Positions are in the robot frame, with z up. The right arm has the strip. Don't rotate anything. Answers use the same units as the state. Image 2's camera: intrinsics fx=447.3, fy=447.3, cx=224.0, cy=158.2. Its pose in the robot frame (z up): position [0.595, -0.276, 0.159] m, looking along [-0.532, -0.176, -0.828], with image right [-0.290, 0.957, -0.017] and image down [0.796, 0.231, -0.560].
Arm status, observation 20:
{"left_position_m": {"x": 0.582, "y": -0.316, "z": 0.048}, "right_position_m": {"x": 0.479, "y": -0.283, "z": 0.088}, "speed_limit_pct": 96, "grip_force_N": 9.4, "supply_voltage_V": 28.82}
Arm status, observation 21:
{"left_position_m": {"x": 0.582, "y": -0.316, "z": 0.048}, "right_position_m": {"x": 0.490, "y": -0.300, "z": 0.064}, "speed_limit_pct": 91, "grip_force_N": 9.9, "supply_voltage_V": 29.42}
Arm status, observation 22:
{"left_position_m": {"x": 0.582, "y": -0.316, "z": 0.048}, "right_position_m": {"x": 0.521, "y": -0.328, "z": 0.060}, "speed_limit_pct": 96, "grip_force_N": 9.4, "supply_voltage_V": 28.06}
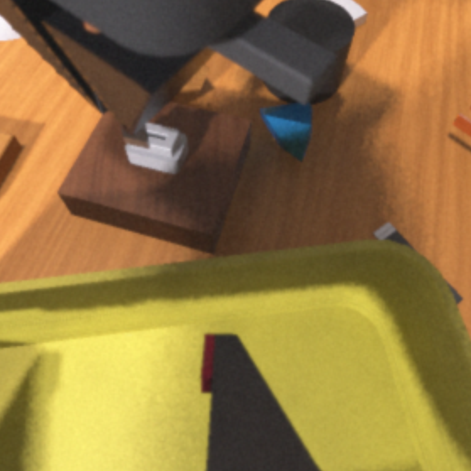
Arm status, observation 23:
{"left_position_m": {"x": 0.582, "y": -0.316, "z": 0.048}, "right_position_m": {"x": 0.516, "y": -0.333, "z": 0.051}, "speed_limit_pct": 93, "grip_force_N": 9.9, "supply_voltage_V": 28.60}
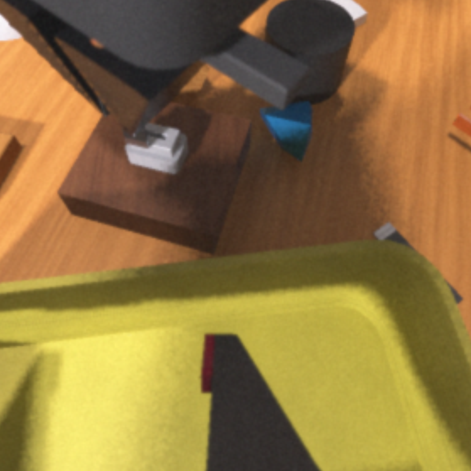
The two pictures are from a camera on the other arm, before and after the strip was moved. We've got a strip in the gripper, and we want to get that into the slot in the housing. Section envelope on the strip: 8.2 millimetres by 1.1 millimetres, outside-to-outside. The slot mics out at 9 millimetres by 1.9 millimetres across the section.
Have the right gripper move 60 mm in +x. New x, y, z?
{"x": 0.576, "y": -0.333, "z": 0.051}
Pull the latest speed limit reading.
93%
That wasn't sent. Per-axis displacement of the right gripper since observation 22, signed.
{"x": -0.005, "y": -0.005, "z": -0.009}
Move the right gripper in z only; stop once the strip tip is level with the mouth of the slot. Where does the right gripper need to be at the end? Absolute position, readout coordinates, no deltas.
{"x": 0.516, "y": -0.333, "z": 0.051}
